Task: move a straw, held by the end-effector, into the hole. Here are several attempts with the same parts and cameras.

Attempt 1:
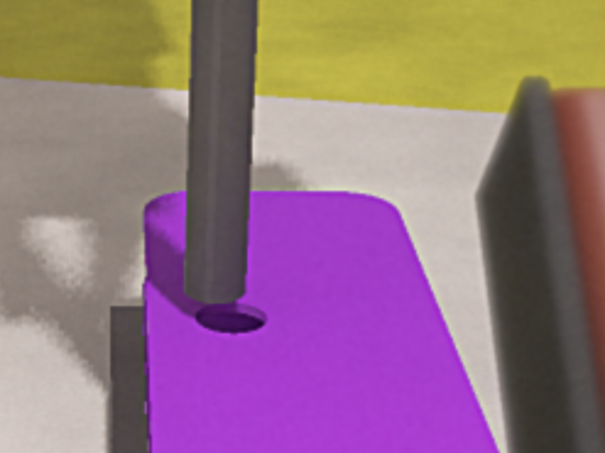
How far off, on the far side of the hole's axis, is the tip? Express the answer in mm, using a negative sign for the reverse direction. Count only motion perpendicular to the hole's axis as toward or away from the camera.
2.1
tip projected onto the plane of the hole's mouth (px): (214, 312)

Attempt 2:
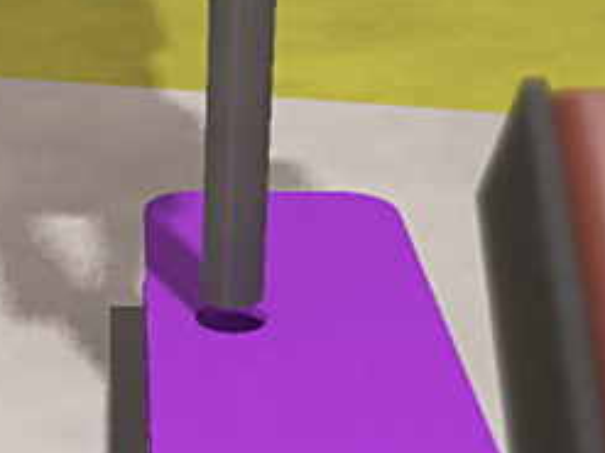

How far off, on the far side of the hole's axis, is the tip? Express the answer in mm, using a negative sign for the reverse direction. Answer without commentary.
0.0
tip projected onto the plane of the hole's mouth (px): (231, 317)

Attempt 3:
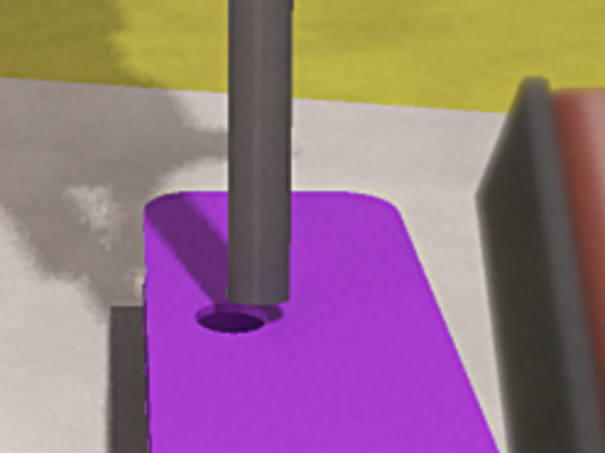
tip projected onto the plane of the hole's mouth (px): (257, 317)

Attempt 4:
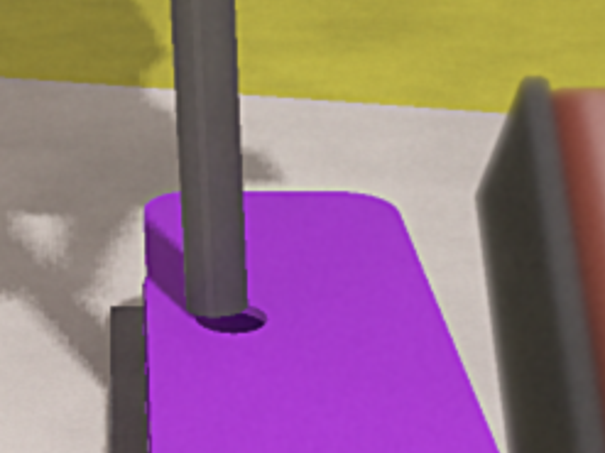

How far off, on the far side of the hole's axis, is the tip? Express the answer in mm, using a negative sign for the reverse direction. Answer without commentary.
2.4
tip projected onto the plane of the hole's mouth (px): (217, 311)
